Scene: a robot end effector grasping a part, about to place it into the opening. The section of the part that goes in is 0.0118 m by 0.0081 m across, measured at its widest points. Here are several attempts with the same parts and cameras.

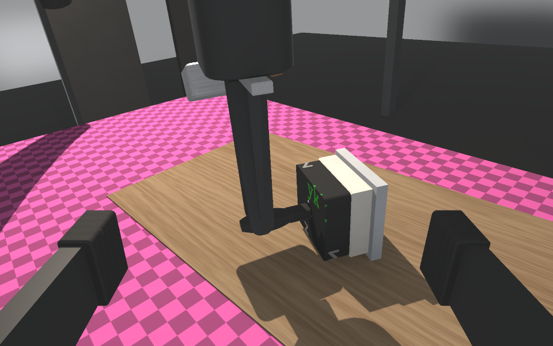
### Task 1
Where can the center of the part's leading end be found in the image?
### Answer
(308, 210)

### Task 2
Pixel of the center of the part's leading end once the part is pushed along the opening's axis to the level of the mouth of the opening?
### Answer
(308, 210)

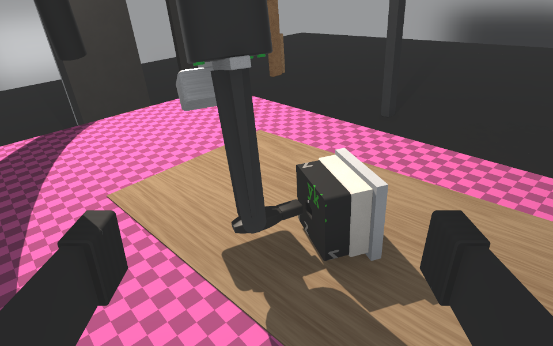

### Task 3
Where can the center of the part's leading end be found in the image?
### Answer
(299, 206)

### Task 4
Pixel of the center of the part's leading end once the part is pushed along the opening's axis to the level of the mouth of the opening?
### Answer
(307, 204)

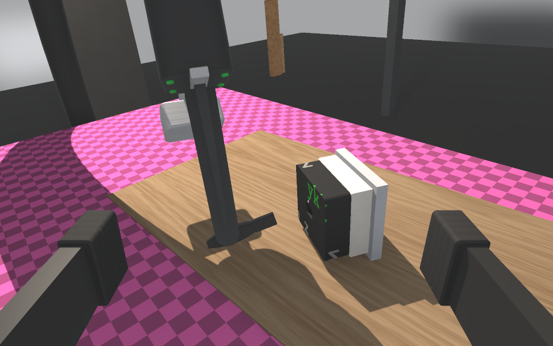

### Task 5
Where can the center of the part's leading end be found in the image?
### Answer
(275, 217)

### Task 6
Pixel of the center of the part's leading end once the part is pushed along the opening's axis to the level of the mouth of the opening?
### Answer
(308, 210)
